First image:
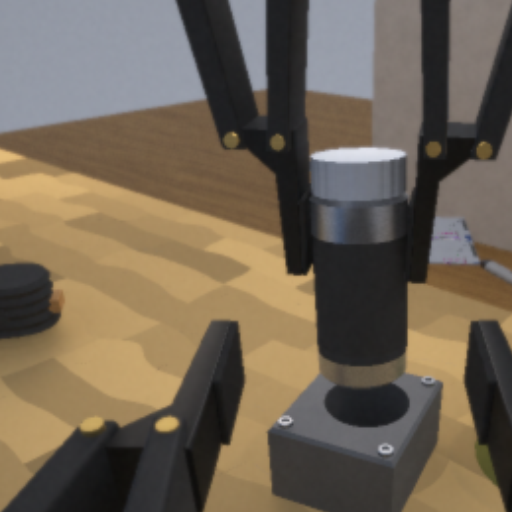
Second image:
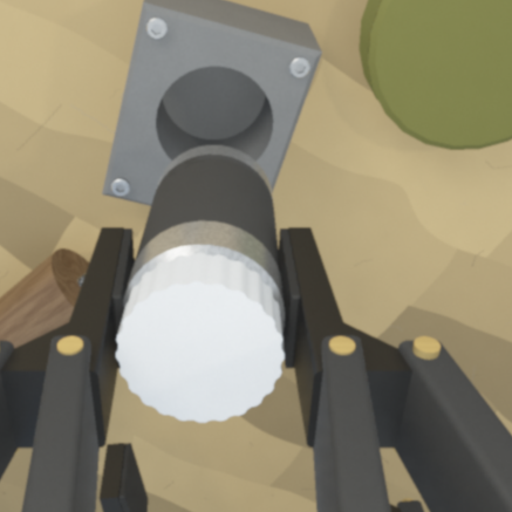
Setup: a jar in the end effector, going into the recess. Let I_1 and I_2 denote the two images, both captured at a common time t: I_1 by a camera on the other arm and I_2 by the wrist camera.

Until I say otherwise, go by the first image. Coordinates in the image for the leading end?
[362, 370]

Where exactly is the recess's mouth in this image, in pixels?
[366, 401]

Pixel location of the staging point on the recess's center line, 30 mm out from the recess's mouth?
[368, 340]

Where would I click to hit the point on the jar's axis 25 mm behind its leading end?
[361, 310]

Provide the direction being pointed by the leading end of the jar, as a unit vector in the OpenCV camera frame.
[0.02, 0.90, 0.43]

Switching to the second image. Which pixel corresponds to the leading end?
[214, 199]

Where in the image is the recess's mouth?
[214, 124]

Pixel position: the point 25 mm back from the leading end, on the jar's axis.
[210, 234]

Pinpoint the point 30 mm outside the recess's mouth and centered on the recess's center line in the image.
[215, 164]

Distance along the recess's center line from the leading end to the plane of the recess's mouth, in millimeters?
24.2 mm

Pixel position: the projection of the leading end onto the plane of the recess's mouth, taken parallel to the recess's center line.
[213, 164]

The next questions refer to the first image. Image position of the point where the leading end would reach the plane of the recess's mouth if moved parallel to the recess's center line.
[362, 420]

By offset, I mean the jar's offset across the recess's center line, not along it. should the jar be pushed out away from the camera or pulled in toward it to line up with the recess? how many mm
pushed out away from the camera, 13.5 mm

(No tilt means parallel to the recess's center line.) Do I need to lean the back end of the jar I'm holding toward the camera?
Yes.

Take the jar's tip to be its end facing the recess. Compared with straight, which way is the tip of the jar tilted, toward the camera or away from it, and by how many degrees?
Toward the camera, 5°

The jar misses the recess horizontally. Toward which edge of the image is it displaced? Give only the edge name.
left

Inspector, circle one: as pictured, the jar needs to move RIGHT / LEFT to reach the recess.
Right

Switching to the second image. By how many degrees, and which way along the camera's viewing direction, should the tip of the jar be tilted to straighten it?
5° toward the camera
